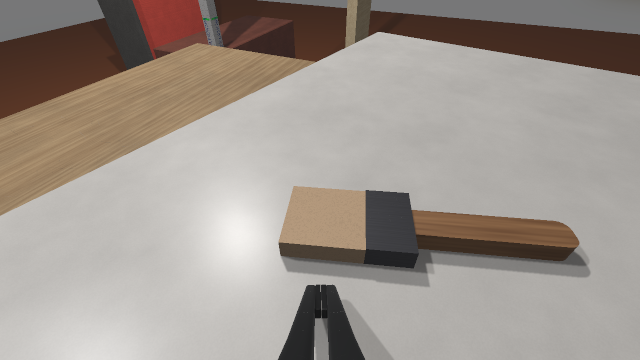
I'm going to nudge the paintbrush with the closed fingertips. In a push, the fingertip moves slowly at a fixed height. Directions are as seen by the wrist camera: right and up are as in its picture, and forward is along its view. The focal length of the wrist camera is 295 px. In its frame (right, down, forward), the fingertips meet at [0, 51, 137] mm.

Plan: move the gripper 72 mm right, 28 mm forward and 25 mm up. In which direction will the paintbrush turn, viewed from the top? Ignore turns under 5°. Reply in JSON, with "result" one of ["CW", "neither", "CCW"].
{"result": "CCW"}
